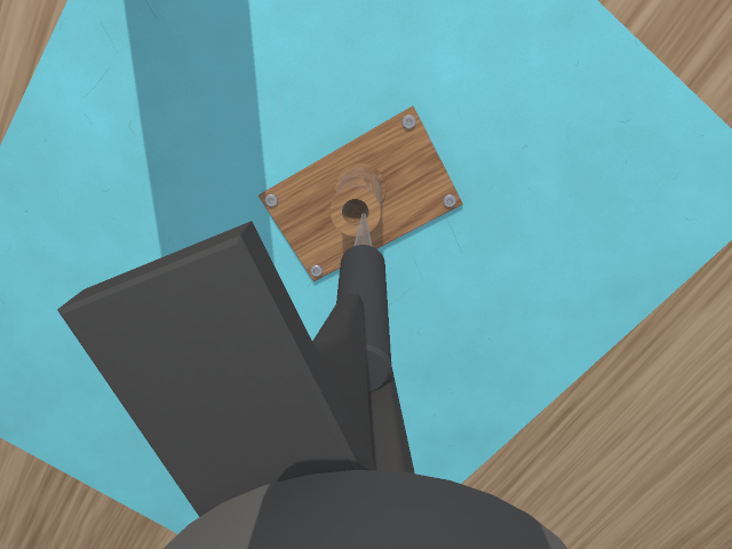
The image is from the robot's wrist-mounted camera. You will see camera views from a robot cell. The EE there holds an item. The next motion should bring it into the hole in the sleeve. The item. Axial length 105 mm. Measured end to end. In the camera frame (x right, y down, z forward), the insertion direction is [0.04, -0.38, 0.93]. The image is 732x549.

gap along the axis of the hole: 3.7 mm
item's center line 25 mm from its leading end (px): x=363, y=239
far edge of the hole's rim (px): x=352, y=224
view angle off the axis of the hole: 15.6 degrees
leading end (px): x=363, y=215
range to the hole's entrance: 22.7 cm
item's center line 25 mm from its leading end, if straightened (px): x=360, y=232
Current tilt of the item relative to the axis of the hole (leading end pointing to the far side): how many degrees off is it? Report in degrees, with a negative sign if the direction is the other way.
-5.7
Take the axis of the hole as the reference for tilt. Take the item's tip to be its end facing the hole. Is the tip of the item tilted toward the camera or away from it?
toward
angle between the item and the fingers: 7.1 degrees
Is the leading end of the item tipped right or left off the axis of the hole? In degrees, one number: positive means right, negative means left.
-3.2
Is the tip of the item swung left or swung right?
It's swung left.
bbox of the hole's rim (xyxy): [342, 199, 368, 225]
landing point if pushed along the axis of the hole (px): x=364, y=213
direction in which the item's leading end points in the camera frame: [0.00, -0.47, 0.88]
